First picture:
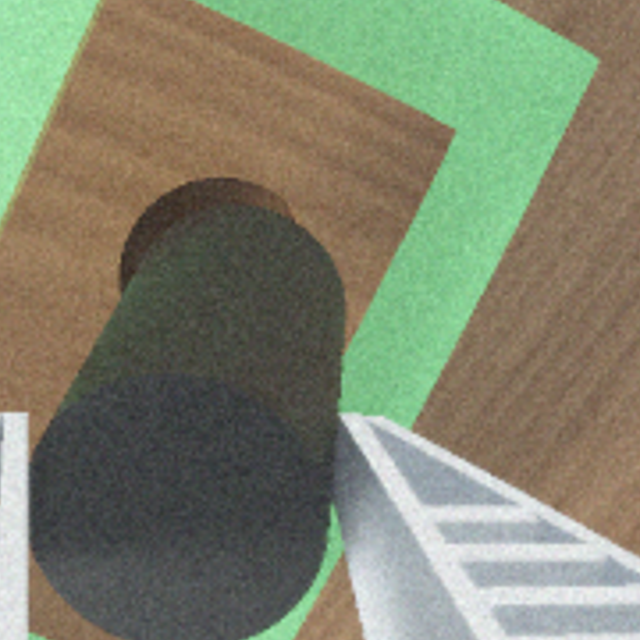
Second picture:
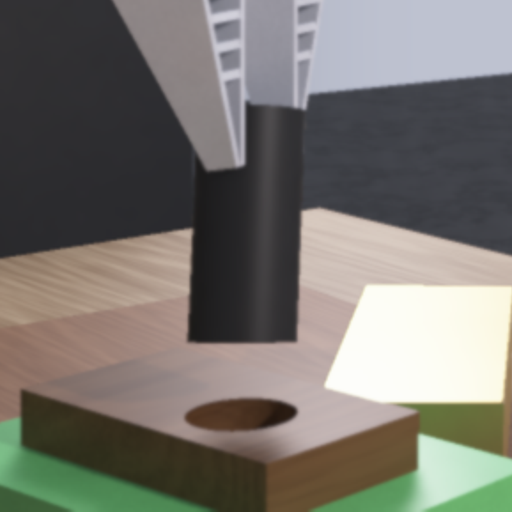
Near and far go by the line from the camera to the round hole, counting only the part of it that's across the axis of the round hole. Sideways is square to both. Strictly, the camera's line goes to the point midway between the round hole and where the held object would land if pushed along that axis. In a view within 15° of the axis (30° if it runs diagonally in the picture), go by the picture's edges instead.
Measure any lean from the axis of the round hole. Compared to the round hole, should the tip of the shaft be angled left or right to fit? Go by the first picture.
Left.
